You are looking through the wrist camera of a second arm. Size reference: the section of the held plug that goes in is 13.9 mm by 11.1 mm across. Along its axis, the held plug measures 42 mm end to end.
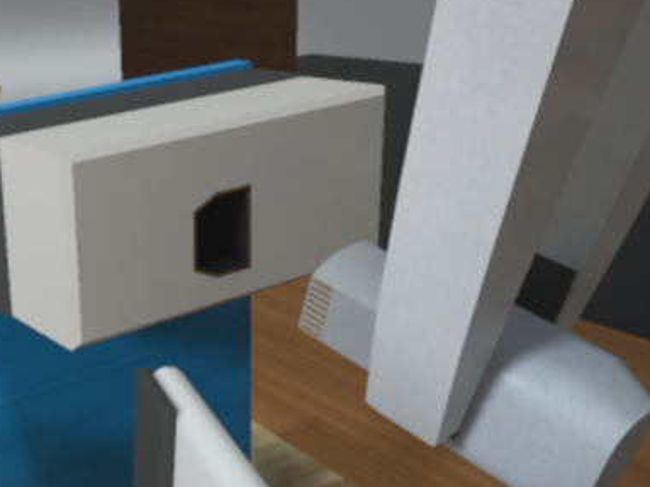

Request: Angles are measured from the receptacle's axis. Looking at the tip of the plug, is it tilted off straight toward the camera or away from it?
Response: Toward
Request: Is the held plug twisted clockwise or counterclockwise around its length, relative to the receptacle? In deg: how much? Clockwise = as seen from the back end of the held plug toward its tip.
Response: 3° counterclockwise
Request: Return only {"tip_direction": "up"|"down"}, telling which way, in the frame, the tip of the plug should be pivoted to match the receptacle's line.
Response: {"tip_direction": "down"}
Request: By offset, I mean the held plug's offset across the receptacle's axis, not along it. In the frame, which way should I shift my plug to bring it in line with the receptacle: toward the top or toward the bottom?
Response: top
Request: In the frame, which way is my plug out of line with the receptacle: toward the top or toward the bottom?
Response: bottom
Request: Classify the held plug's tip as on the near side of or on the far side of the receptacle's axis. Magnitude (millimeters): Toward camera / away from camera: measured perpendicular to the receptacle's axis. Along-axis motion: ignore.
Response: 1.3 mm to the near side
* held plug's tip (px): (327, 288)
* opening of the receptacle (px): (222, 234)
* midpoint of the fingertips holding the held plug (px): (456, 393)
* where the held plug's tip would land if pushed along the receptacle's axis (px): (211, 247)
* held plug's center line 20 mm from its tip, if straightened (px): (446, 330)
